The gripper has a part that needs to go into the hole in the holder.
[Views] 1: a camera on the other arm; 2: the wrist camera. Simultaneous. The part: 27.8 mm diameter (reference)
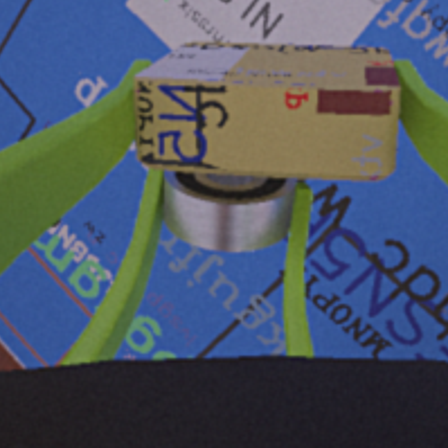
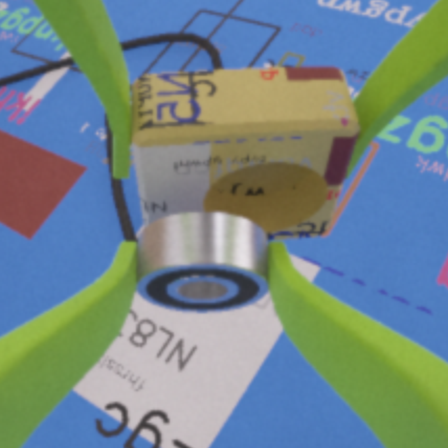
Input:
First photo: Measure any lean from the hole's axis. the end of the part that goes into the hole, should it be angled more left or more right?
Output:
left

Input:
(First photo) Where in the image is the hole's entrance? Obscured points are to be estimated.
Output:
[301, 137]

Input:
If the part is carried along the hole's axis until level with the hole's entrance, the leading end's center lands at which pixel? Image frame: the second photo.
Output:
[199, 207]

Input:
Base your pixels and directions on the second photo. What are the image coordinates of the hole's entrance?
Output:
[266, 200]

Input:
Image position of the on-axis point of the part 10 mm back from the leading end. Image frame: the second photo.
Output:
[202, 286]

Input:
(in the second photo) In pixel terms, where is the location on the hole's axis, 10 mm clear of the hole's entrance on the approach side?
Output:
[271, 239]

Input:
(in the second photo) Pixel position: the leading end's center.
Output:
[202, 243]

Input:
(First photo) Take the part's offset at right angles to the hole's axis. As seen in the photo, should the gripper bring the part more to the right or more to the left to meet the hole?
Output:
It should bring it more to the right.

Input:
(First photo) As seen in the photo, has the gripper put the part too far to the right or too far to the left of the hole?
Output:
It has put it too far to the left.

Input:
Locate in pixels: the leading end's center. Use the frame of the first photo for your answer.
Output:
[230, 174]

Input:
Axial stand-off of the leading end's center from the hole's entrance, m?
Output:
0.0092 m

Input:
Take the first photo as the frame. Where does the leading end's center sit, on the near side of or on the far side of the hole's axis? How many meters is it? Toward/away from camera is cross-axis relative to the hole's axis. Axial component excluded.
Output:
far side, 0.0029 m

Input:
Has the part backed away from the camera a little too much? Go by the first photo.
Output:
Yes

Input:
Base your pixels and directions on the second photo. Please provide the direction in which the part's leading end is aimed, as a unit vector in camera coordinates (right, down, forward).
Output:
[0.00, -0.87, 0.49]

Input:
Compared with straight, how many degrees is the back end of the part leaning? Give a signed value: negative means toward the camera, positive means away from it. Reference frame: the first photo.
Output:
+4°

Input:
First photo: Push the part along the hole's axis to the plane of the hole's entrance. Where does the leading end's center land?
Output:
[230, 132]

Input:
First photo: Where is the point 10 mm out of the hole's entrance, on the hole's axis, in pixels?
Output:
[300, 183]
